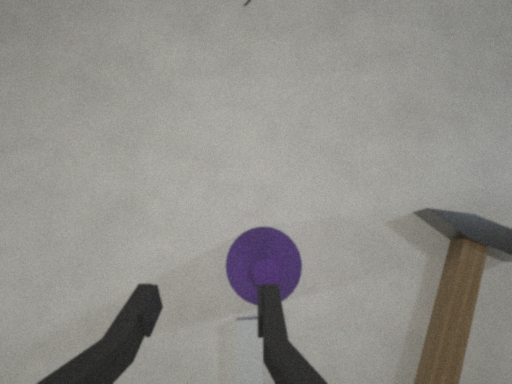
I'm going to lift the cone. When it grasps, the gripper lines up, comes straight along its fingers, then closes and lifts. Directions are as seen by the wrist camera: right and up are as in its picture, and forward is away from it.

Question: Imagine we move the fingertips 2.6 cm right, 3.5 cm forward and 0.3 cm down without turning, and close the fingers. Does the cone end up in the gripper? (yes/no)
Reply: yes
